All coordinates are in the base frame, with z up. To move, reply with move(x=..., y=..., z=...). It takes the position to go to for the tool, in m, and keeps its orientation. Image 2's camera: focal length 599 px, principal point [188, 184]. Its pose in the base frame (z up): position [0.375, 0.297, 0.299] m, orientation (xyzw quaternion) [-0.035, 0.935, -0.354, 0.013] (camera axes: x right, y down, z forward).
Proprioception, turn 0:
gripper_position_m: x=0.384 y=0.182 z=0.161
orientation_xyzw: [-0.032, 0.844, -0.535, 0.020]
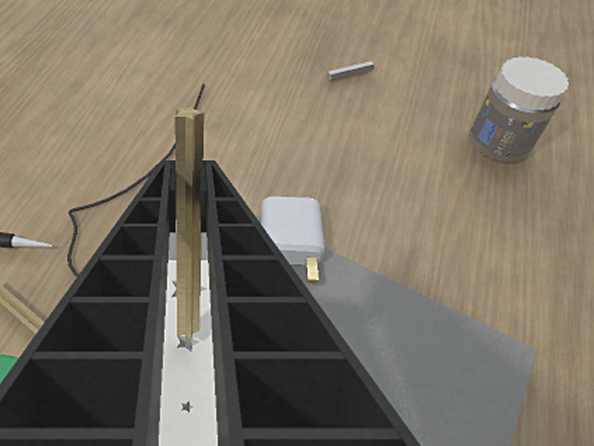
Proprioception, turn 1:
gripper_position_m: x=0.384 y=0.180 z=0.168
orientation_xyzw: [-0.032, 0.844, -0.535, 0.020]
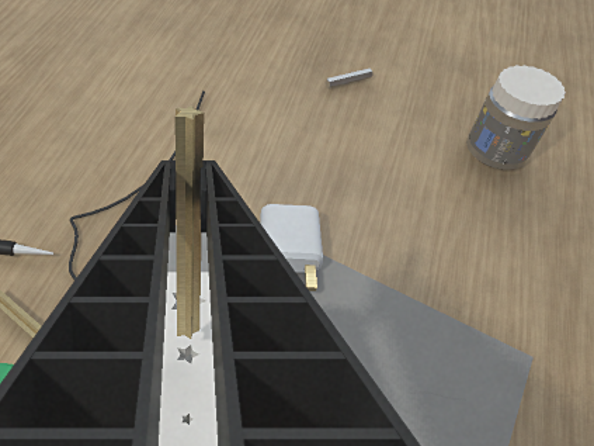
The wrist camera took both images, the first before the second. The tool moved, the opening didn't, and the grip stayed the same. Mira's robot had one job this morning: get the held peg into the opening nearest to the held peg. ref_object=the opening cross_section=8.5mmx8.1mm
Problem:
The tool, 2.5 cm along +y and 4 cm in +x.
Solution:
move(x=0.424, y=0.205, z=0.168)
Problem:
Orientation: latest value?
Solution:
[-0.032, 0.844, -0.535, 0.020]
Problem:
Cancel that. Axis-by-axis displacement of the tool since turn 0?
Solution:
x=0.000 y=-0.002 z=0.007
